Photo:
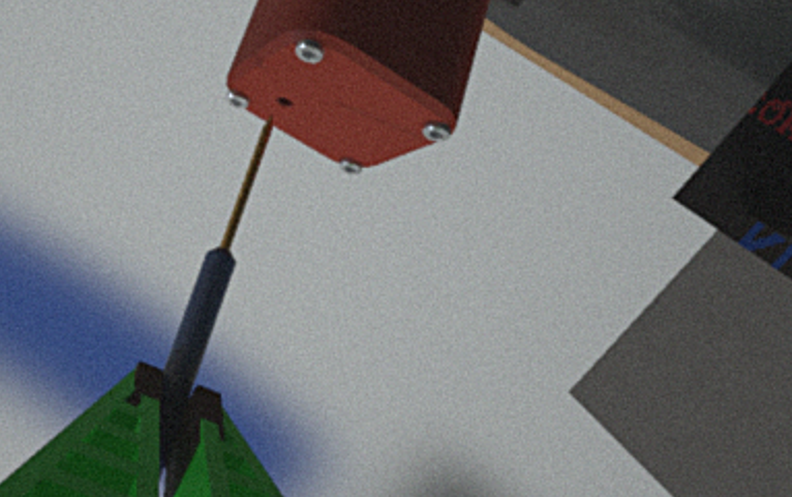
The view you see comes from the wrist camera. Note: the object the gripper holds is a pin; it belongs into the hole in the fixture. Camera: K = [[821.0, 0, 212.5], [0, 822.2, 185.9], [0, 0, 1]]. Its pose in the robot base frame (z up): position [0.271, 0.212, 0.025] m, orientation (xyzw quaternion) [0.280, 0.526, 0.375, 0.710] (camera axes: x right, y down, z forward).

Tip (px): (272, 114)
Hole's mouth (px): (284, 102)
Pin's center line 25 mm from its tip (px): (234, 220)
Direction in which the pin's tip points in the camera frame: [0.33, -0.88, 0.35]
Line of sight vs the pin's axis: 63.5°
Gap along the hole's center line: 8.6 mm
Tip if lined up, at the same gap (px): (272, 134)
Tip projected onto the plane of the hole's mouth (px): (284, 81)
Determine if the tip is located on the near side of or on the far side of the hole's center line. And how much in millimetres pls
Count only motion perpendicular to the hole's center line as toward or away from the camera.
8.6 mm to the near side
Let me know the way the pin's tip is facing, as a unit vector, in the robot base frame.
[0.60, -0.22, -0.77]
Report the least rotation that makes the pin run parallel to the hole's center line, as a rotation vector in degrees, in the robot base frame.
[0, -1, 1]
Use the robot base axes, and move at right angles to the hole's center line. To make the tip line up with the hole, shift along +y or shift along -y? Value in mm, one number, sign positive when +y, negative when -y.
2.6
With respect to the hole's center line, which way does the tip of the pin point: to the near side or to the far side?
Near side
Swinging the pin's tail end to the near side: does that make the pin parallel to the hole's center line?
Yes
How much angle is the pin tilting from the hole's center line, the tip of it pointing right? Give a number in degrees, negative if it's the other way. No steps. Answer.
-0.4
